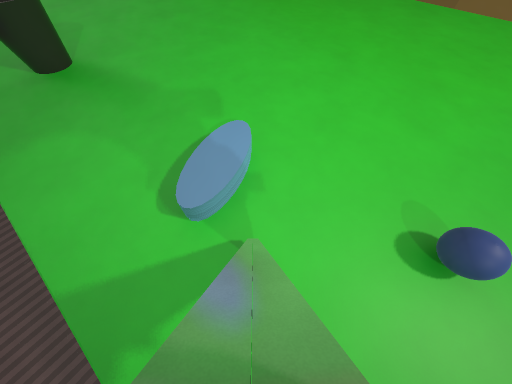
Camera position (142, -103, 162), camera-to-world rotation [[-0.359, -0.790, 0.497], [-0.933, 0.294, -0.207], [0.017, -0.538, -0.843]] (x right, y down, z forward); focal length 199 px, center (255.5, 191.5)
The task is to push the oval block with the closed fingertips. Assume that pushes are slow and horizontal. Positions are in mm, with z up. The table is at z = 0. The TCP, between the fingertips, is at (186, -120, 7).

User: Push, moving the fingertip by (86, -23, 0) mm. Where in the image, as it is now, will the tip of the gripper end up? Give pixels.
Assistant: (244, 162)

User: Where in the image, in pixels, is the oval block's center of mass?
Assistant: (219, 165)

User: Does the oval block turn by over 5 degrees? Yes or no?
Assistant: Yes
